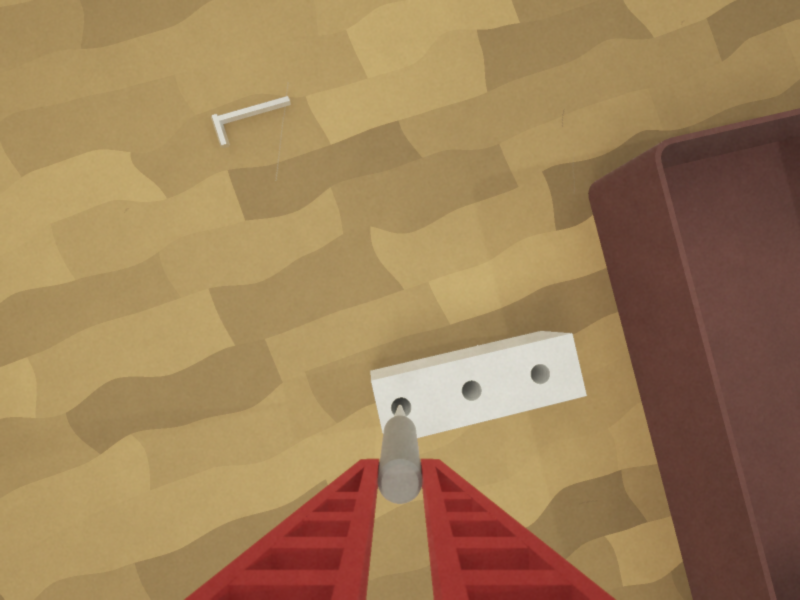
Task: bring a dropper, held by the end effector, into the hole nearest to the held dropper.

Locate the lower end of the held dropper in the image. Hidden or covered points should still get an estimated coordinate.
x=399, y=406
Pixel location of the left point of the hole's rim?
x=390, y=407
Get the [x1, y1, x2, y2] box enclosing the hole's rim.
[390, 397, 411, 418]
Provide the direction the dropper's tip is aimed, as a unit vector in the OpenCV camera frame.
[0.00, 0.00, 1.00]
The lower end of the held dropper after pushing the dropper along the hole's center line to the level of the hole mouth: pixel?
x=398, y=403
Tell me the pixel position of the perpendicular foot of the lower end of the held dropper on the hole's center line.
x=402, y=411
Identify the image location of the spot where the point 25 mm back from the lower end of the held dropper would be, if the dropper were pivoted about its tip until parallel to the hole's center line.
x=405, y=421
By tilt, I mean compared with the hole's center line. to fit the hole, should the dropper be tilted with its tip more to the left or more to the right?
left
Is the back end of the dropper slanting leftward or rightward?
It slants leftward.
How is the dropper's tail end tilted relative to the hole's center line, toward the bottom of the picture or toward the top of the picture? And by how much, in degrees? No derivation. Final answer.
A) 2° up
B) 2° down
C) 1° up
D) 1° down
B
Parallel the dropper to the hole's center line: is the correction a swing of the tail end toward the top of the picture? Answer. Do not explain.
Yes
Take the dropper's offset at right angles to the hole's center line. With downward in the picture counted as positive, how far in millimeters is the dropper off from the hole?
-2.0 mm
